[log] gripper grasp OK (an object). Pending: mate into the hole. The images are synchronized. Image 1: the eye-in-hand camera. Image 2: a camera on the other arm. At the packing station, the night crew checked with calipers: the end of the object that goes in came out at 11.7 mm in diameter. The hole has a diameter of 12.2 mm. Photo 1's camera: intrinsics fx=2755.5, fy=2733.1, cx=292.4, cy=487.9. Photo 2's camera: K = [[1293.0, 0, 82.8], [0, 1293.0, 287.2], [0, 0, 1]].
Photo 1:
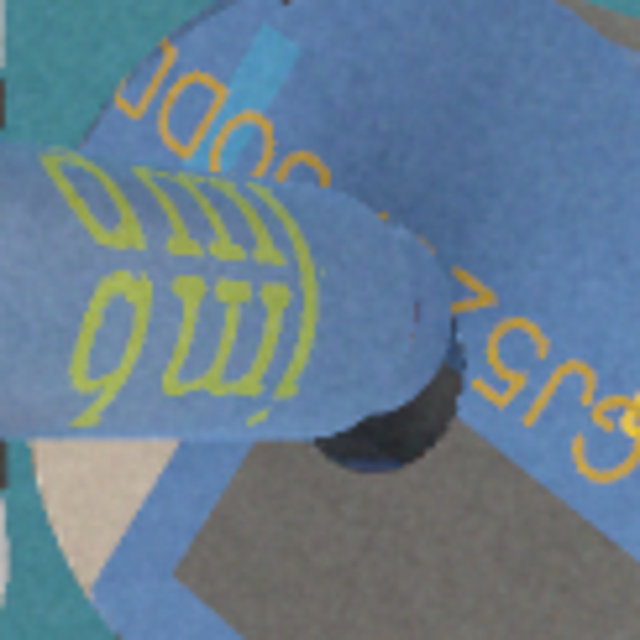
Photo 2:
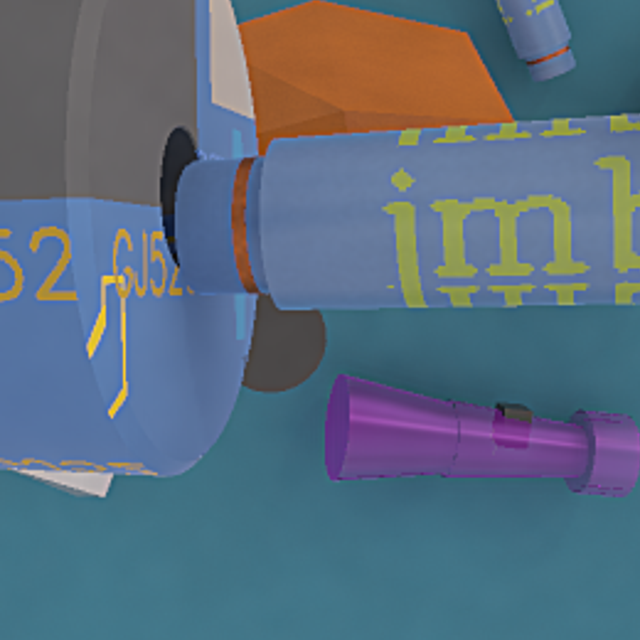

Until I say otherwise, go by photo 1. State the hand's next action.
Move the object 3.1 mm toward the bottom of the picture. Then guide it straight in.
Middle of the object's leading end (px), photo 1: (369, 317)
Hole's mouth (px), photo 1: (371, 370)
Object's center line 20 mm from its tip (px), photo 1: (184, 304)
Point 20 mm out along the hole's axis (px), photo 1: (192, 362)
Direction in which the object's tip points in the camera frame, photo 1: [0.52, -0.02, 0.85]
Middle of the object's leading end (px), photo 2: (194, 228)
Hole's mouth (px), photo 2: (184, 198)
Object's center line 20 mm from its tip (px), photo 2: (428, 218)
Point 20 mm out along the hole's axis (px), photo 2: (421, 188)
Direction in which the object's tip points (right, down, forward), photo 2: [-0.93, 0.02, 0.37]
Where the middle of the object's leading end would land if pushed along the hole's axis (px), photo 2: (191, 228)
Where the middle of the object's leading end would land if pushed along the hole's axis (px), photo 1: (371, 317)
